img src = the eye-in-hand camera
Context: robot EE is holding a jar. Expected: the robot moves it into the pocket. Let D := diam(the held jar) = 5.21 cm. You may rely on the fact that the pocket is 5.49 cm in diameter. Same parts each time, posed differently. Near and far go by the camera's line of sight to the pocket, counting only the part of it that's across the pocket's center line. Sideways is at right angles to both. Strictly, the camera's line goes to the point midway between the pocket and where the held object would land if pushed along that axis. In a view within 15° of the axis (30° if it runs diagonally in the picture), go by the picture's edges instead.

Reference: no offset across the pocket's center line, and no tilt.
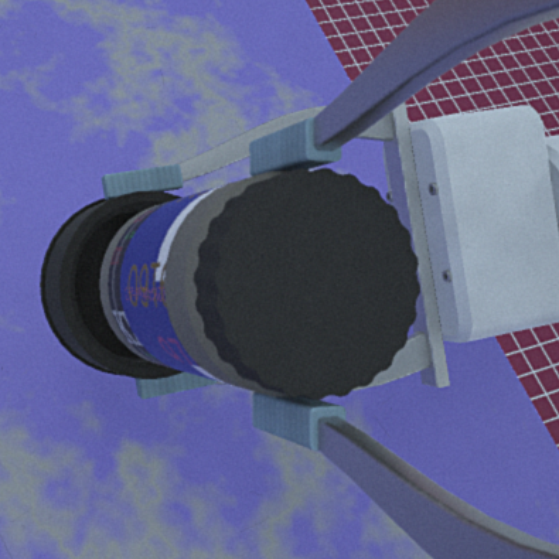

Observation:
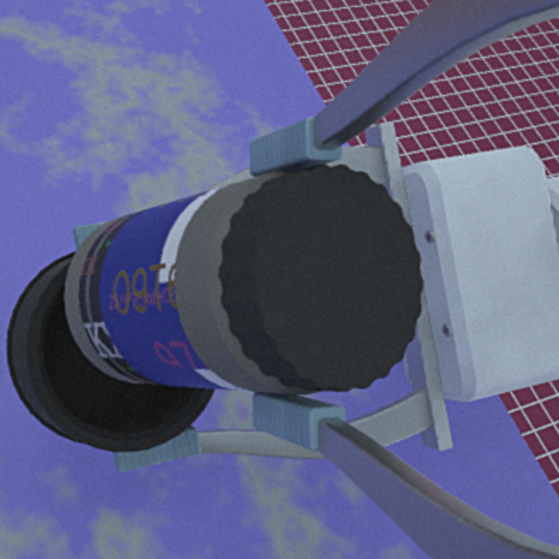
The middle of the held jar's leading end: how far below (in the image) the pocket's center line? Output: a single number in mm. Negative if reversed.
-15.3
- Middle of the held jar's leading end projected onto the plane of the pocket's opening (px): [132, 299]

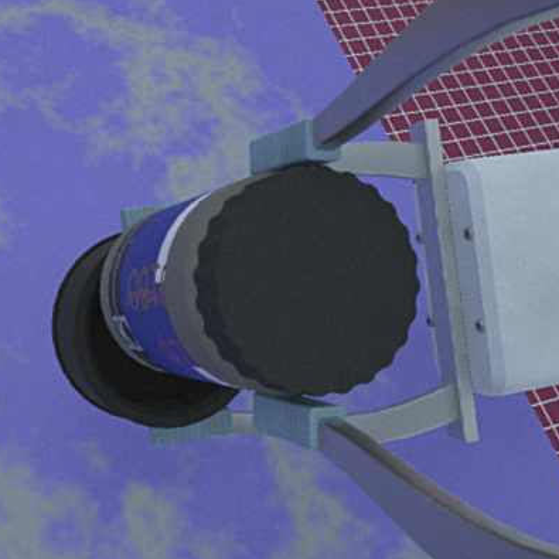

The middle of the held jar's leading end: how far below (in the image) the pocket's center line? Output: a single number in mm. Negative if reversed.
-12.1
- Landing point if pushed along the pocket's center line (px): [168, 290]

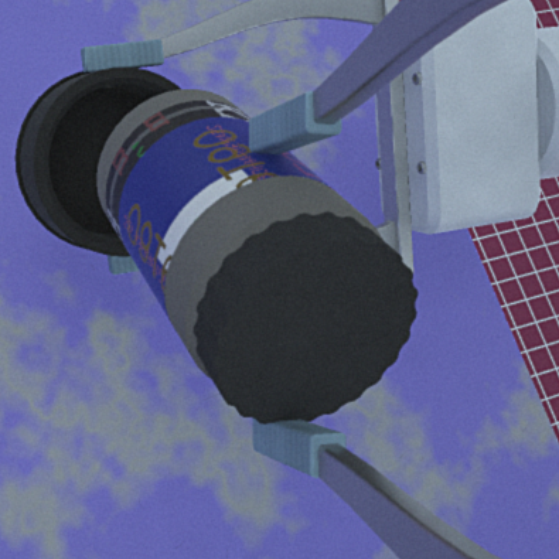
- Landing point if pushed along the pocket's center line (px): [139, 164]

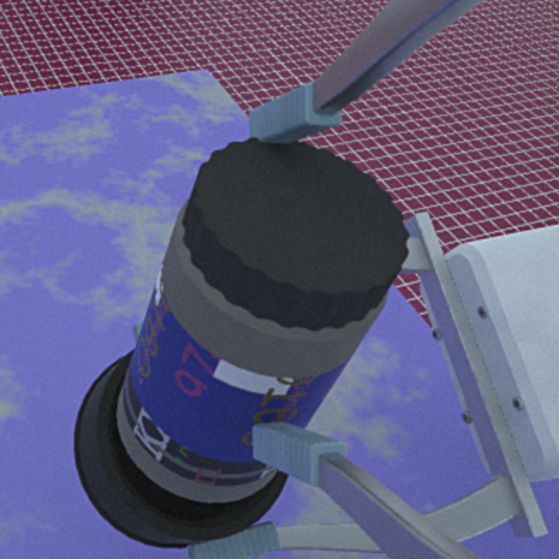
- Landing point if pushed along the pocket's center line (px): [188, 431]

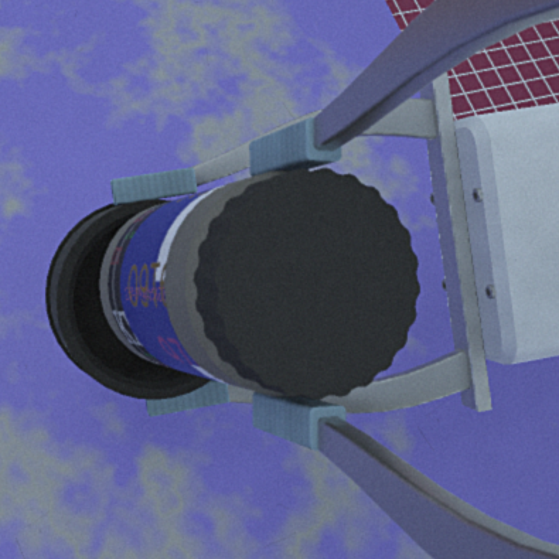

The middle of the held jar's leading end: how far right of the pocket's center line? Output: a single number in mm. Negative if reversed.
+4.8
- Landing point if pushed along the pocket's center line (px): [171, 283]
